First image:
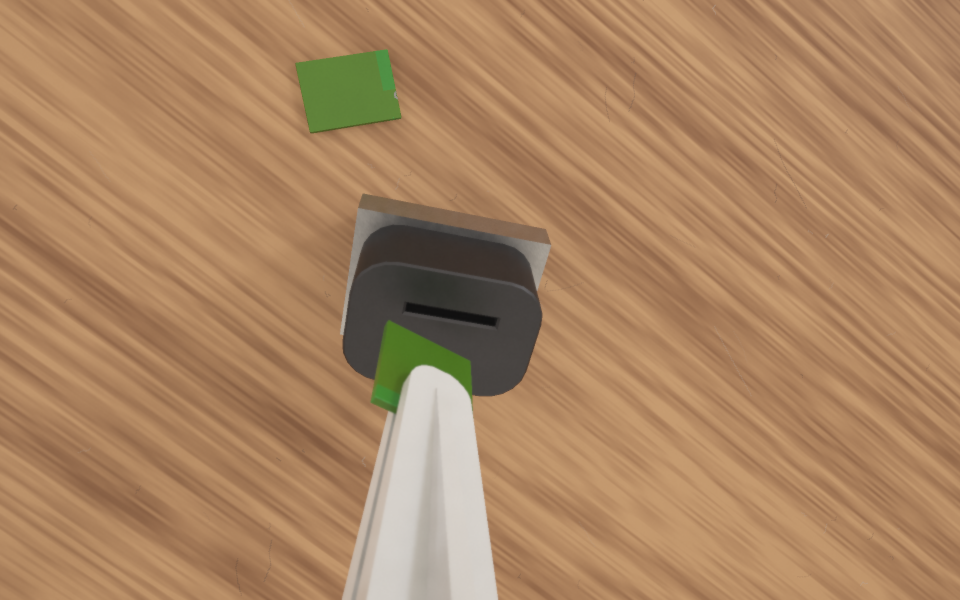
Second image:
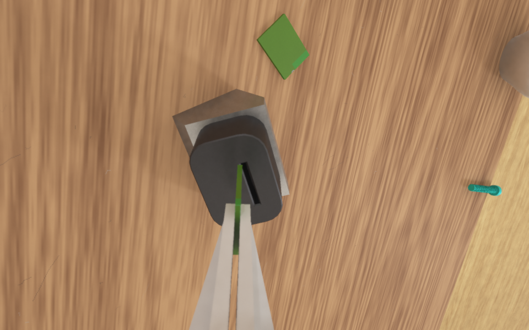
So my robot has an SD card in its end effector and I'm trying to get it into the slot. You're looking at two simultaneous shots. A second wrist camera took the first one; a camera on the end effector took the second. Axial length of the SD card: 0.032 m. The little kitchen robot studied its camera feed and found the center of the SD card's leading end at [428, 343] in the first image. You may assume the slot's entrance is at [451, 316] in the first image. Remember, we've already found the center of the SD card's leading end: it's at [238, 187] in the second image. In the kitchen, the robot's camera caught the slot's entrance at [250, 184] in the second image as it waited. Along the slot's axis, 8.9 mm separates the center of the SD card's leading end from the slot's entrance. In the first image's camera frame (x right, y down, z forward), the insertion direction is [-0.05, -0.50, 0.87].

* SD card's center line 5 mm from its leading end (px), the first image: [427, 354]
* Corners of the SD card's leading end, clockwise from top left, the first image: [388, 319], [470, 360], [466, 366], [384, 325]
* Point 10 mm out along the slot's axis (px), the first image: [451, 336]
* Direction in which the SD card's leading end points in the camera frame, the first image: [-0.04, -0.46, 0.89]
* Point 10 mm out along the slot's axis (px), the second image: [250, 196]
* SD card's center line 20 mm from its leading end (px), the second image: [237, 212]
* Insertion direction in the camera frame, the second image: [-0.01, -0.48, 0.88]
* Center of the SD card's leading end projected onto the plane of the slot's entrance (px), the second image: [239, 177]
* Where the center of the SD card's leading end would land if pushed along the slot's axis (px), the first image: [429, 325]
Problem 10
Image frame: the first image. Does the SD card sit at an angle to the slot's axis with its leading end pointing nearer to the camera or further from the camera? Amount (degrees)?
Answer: 2 degrees further
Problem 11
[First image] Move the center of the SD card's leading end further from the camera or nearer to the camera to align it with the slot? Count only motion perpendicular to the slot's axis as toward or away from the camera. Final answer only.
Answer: Nearer
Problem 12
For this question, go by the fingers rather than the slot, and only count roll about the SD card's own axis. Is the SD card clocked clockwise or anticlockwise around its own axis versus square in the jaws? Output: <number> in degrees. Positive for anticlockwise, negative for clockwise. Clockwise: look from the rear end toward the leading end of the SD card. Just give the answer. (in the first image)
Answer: 0
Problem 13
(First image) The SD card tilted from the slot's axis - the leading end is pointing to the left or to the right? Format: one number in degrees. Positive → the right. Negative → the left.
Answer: 0
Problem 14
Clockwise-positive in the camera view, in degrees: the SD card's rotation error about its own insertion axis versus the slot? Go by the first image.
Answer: 19°
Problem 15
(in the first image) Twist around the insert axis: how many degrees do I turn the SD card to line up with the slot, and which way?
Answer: 19°, counterclockwise
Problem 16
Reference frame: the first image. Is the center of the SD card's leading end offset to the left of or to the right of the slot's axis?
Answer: Left
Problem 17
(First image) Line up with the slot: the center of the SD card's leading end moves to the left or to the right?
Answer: Right
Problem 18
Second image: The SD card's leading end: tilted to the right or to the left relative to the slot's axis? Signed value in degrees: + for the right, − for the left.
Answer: -2
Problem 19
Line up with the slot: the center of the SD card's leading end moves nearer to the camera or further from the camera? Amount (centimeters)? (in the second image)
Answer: 0.37 cm further
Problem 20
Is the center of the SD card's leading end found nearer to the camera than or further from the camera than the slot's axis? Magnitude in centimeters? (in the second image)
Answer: 0.37 cm nearer
